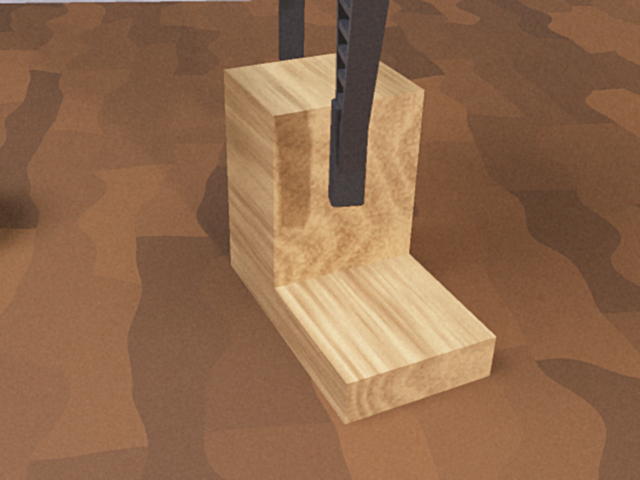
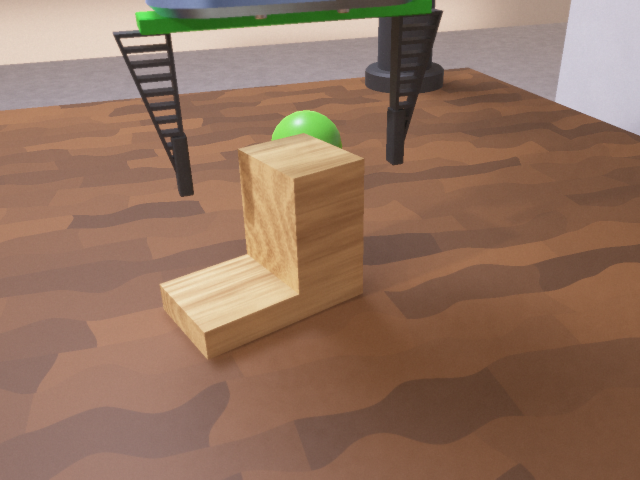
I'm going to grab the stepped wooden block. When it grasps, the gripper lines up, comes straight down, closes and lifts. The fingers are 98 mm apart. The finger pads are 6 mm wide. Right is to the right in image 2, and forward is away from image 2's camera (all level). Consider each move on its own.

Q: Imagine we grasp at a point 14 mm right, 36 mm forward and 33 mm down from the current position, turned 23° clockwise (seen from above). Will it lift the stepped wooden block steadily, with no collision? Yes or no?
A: No

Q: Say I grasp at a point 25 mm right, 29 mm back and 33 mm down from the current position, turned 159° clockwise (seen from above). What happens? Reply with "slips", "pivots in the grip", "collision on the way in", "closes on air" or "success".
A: closes on air

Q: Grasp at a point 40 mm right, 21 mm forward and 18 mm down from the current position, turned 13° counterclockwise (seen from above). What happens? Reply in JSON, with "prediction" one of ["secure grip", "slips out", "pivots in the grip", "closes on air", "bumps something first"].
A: {"prediction": "bumps something first"}
